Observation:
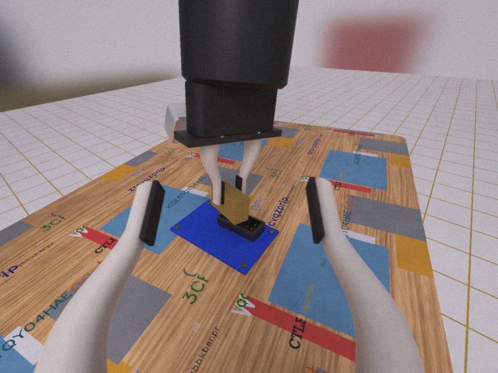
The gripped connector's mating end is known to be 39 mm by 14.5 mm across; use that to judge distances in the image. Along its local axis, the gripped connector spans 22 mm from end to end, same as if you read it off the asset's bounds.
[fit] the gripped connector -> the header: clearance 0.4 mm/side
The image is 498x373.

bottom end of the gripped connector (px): (228, 212)
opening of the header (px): (240, 219)
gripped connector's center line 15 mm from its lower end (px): (229, 197)
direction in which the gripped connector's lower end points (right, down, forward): [-0.08, 0.89, 0.44]
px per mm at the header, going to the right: 1.0
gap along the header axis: 14 mm
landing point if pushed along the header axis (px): (229, 223)
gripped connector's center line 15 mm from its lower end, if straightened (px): (227, 199)
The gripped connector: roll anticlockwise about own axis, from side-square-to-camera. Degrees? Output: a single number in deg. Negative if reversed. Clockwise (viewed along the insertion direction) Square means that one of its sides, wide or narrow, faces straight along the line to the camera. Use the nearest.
35
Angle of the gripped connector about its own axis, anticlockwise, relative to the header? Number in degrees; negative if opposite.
-17
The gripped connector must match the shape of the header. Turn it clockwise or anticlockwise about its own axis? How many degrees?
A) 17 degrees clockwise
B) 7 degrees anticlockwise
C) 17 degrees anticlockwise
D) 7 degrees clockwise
C
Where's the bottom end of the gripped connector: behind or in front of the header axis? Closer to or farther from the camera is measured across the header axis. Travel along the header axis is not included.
in front
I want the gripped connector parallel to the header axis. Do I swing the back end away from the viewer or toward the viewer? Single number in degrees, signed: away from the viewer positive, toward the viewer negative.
-8
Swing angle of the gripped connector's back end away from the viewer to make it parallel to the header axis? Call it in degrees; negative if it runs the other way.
-8
